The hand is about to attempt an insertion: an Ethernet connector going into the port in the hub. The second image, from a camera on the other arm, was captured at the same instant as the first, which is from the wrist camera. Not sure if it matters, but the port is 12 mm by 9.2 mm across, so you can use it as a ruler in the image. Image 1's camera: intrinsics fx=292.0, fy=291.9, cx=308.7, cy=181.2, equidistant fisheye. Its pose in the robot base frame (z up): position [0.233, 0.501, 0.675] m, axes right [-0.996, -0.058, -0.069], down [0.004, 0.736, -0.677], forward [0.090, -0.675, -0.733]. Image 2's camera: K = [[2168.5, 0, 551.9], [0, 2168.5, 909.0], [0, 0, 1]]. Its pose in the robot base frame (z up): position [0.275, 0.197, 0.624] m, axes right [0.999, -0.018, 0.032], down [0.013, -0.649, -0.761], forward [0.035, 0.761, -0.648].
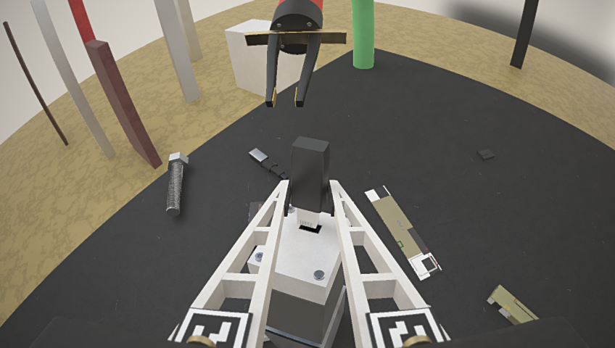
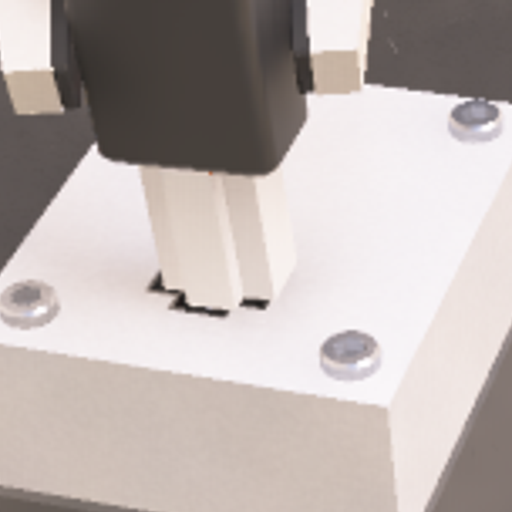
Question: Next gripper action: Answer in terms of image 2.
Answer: Move the Ethernet connector 1 mm left and 2 mm farther from the camera. Then push it straight in.
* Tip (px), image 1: (308, 222)
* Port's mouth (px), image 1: (310, 227)
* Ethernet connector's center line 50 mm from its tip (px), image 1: (310, 151)
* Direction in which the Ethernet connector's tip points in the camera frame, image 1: [-0.03, 0.79, 0.61]
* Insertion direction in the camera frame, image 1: [0.00, 0.80, 0.60]
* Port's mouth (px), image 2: (218, 278)
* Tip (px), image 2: (231, 277)
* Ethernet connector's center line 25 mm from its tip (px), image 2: (186, 38)
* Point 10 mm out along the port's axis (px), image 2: (204, 190)
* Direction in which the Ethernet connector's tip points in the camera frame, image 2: [0.05, 0.64, 0.77]
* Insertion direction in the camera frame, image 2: [0.02, 0.62, 0.78]
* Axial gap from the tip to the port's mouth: 2 mm
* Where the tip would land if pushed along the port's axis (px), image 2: (233, 290)
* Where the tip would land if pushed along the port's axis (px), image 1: (308, 224)
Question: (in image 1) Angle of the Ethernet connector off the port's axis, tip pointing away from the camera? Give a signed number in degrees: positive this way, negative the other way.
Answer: +1
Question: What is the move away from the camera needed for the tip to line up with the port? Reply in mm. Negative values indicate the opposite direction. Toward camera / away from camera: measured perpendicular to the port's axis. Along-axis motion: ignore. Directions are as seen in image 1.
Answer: -2
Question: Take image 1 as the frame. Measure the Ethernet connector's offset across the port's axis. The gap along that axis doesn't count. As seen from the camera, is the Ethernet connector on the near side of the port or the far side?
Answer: far
